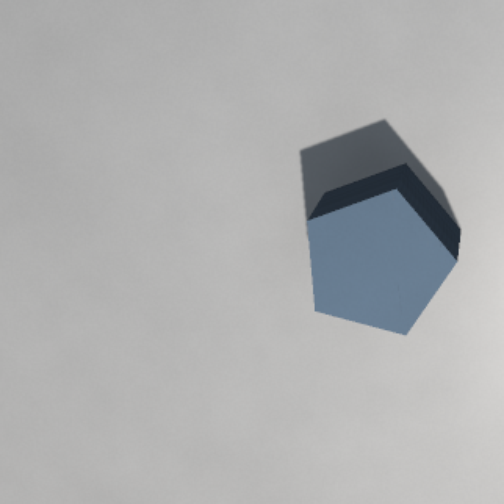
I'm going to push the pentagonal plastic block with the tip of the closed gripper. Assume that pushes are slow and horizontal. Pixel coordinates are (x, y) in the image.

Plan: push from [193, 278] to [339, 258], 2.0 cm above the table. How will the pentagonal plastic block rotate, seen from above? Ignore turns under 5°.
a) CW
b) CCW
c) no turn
c
